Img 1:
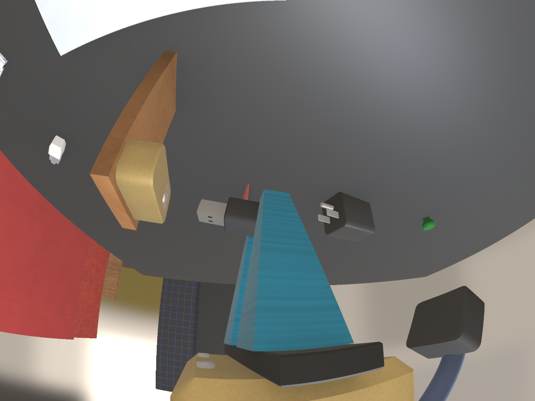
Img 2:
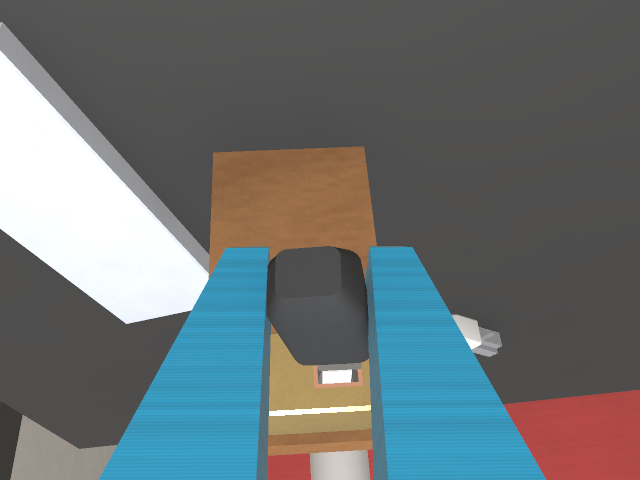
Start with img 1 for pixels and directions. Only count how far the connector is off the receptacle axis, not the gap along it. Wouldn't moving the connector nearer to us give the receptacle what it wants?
No

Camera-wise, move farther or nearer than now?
Farther

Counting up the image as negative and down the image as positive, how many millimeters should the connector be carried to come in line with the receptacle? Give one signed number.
-3.3 mm

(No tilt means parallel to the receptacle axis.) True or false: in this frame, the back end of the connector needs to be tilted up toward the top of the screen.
True

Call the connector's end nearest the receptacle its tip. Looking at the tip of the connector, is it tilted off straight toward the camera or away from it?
Away

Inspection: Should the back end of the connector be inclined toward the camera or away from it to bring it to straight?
The back end should be inclined 11° away from the camera.

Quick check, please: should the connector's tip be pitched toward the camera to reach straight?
Yes
